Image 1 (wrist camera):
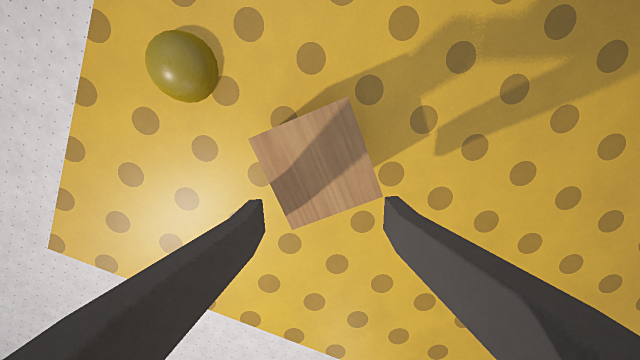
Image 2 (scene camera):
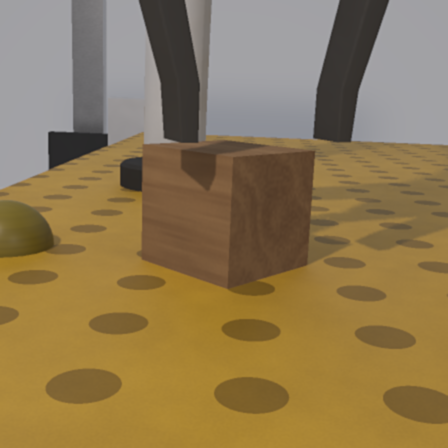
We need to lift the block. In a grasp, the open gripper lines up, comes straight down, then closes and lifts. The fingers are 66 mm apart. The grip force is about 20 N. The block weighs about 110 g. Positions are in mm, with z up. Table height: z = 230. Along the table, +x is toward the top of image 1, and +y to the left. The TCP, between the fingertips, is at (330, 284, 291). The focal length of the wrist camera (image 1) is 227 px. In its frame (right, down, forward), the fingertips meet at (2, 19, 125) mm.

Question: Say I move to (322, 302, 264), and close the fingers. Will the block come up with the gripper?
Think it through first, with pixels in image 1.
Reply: Open fingertips: (248, 210) and (345, 208)
Their height above the table: 34 mm
Way in: a finger hits the block at (350, 207).
Answer: No.
